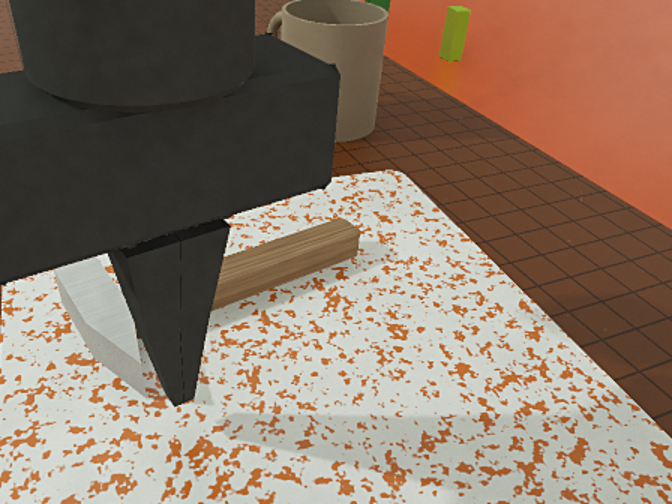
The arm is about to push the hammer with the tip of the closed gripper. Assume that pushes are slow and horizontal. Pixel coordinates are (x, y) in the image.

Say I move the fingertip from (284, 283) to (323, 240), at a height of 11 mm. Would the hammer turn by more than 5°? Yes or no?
Yes
